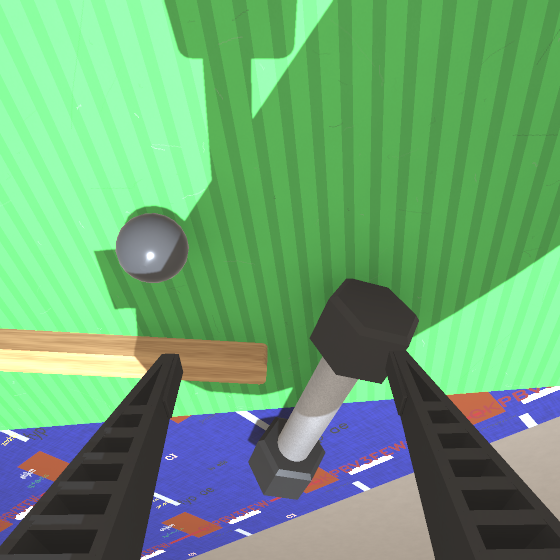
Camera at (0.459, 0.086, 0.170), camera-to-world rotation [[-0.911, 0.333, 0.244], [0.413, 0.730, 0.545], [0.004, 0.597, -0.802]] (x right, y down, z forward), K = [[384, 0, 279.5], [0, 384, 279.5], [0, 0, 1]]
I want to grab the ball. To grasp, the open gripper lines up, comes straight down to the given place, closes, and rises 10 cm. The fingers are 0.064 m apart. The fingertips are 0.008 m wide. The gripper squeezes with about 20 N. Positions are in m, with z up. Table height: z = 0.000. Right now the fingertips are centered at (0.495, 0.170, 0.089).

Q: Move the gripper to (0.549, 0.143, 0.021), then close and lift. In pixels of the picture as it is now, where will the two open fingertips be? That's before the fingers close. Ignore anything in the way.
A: (77, 242) and (219, 240)

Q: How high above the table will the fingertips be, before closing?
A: 0.021 m

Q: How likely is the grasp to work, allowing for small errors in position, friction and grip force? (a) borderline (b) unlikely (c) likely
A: a
